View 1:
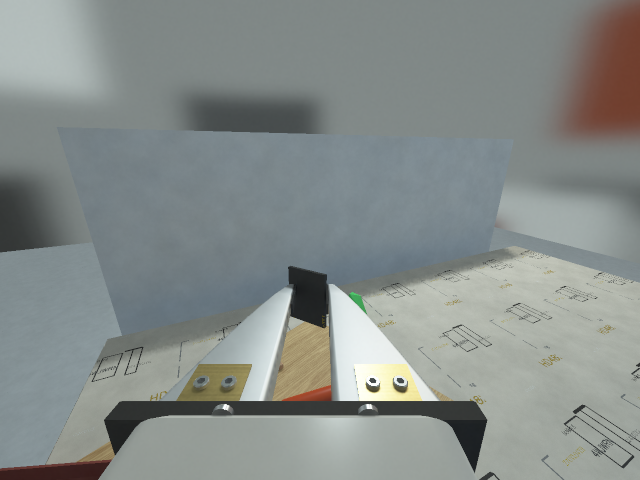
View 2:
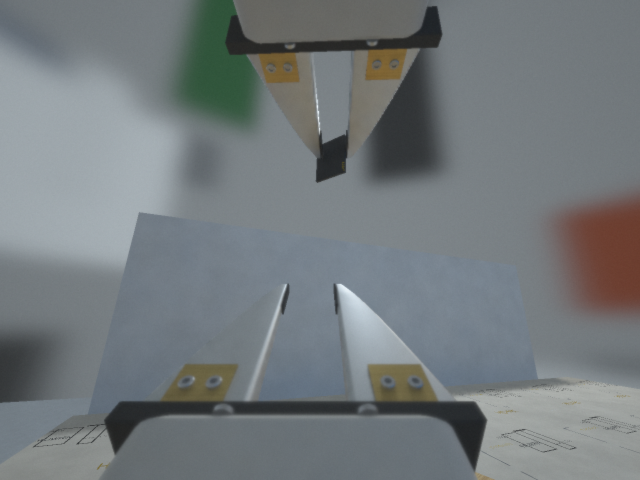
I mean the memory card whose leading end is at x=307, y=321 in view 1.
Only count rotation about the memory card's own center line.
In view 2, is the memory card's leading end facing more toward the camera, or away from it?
Toward
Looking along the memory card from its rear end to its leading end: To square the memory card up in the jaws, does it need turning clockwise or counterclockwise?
Counterclockwise
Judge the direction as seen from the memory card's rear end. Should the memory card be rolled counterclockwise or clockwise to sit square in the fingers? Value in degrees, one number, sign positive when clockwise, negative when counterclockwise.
-31
